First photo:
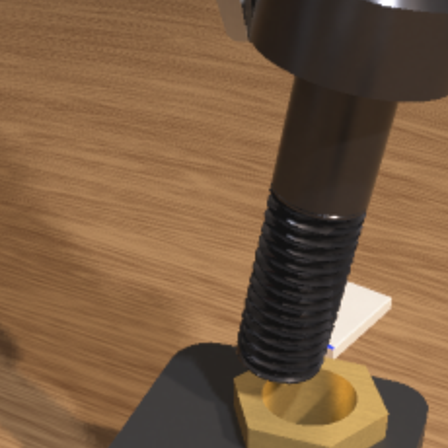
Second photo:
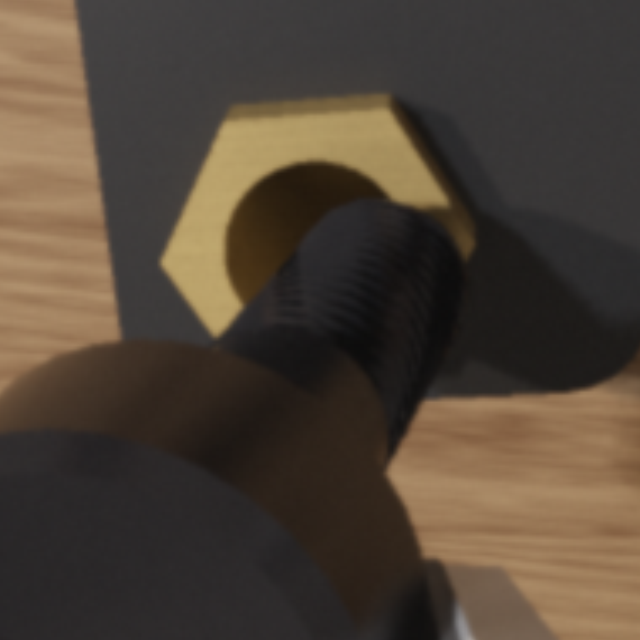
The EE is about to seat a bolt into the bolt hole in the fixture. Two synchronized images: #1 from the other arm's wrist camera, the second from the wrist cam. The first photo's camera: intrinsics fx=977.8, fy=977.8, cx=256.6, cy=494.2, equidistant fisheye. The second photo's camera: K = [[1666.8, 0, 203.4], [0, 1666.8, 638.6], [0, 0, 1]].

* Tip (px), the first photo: (279, 356)
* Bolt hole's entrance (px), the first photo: (309, 395)
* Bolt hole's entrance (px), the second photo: (315, 253)
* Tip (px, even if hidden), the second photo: (383, 285)
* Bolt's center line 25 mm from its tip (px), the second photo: (329, 362)
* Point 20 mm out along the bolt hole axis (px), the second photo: (302, 315)
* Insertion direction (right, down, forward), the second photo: [0.13, -0.52, 0.85]
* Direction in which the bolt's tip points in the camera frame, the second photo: [0.30, -0.48, 0.82]
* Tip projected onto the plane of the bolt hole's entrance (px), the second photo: (386, 261)
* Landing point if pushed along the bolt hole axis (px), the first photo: (277, 384)
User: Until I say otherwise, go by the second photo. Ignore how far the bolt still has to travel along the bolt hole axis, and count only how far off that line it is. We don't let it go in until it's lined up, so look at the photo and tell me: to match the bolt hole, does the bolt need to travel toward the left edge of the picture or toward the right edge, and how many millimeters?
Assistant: Toward the left edge, 8.1 mm
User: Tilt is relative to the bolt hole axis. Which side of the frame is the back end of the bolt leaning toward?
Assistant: Left
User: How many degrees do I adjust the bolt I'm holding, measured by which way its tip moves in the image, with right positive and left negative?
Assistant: -10°
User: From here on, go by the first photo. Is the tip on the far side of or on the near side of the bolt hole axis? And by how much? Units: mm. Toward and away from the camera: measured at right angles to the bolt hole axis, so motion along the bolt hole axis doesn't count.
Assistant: 3.5 mm to the far side
